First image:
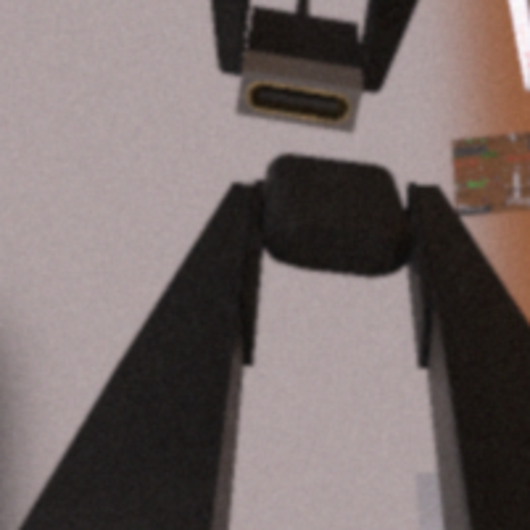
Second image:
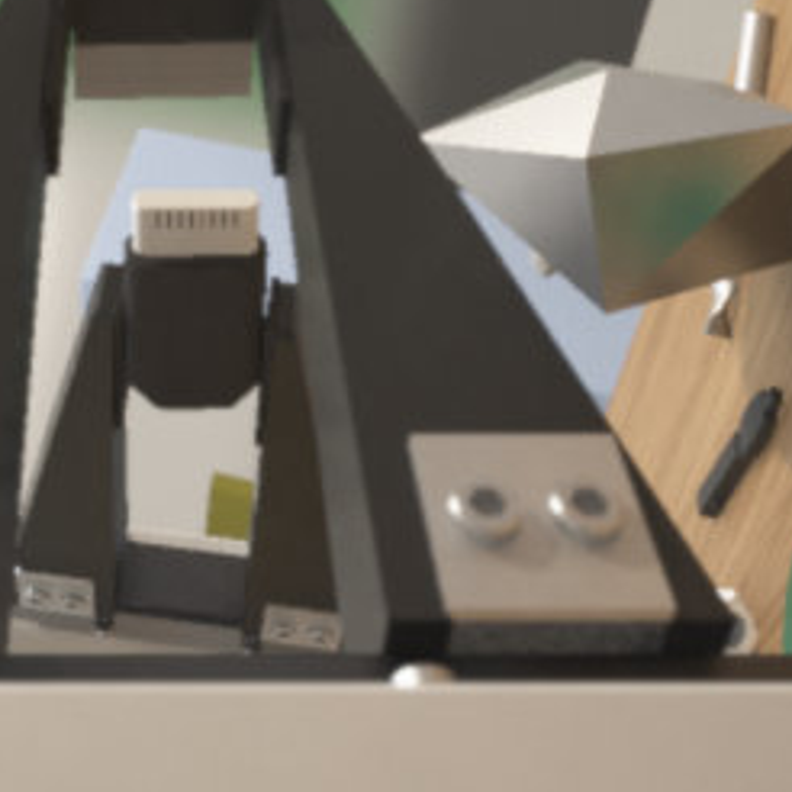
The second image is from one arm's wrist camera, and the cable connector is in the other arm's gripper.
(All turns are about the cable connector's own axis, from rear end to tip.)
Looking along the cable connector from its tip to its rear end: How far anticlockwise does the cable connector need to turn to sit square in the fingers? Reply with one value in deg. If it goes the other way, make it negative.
-7

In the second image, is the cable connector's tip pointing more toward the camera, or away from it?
toward

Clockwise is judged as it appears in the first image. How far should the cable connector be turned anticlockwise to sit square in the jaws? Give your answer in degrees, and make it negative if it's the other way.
7
